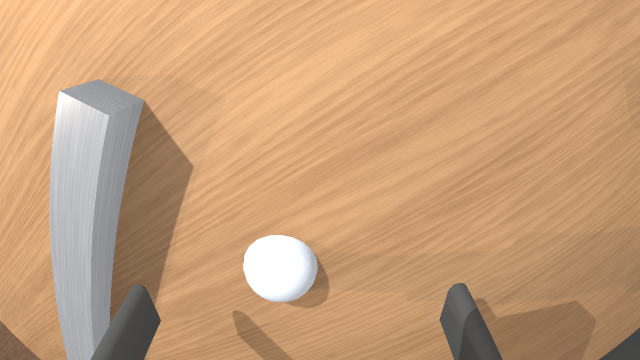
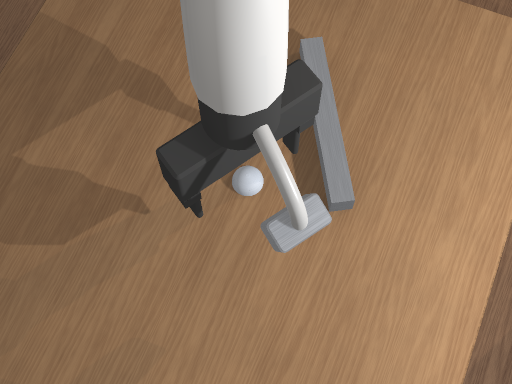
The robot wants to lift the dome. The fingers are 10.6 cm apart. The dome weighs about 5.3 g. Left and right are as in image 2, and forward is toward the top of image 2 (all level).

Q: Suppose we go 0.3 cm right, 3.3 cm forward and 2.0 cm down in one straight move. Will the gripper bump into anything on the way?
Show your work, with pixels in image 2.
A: Path of the gripper's tip: (243, 177) to (247, 155)
Height above the table: 3.2 cm to 1.2 cm
Nothing is in the way.
Answer: No
